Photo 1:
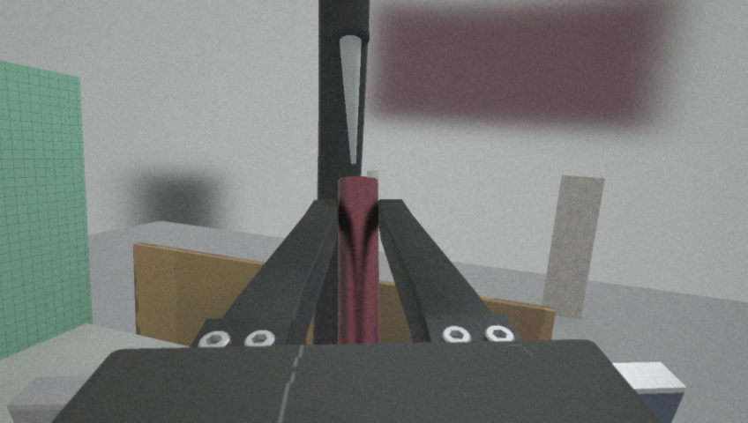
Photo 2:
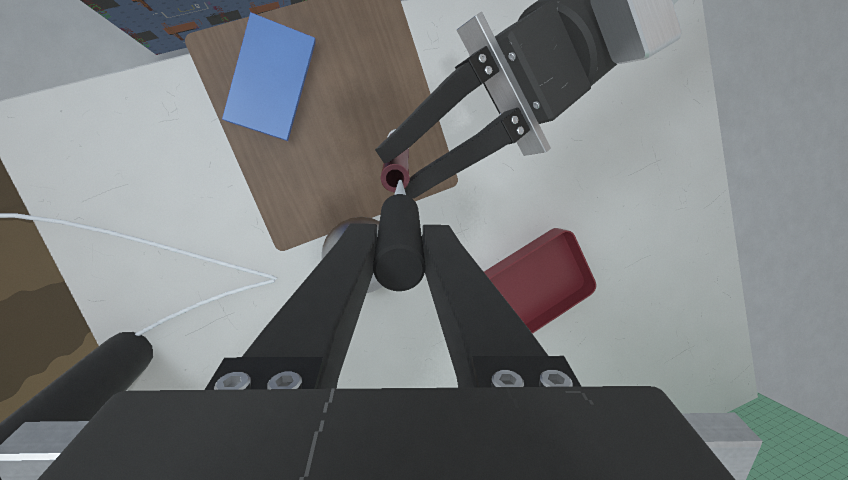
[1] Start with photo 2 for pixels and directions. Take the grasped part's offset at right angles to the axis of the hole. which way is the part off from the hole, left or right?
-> right
